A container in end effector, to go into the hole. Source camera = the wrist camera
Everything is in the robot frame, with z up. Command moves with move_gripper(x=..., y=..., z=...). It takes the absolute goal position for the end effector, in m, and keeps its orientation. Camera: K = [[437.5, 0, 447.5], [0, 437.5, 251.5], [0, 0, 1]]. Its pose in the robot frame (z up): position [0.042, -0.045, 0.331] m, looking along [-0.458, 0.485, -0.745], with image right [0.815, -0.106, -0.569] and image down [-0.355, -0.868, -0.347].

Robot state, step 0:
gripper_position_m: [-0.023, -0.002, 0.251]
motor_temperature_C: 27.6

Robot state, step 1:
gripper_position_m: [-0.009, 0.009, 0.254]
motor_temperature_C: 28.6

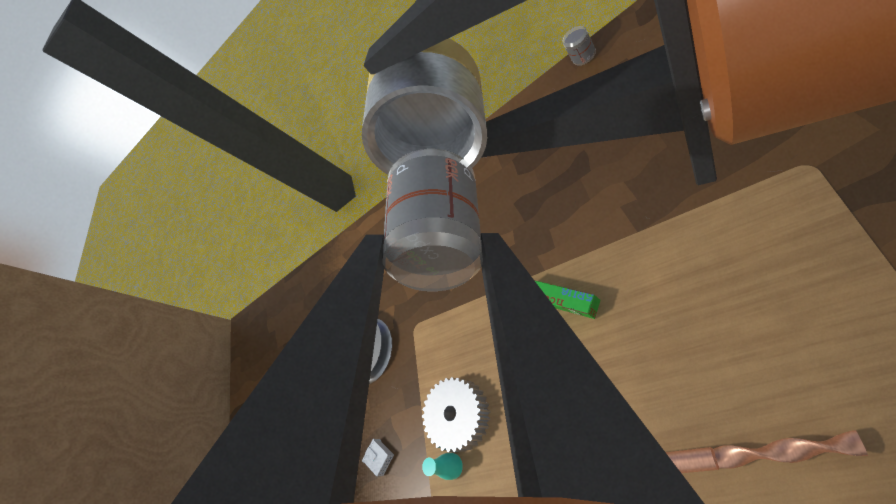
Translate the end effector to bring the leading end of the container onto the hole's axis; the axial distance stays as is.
move_gripper(x=-0.012, y=0.009, z=0.253)
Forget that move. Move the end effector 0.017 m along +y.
move_gripper(x=-0.009, y=0.026, z=0.254)
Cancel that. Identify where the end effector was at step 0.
[-0.023, -0.002, 0.251]
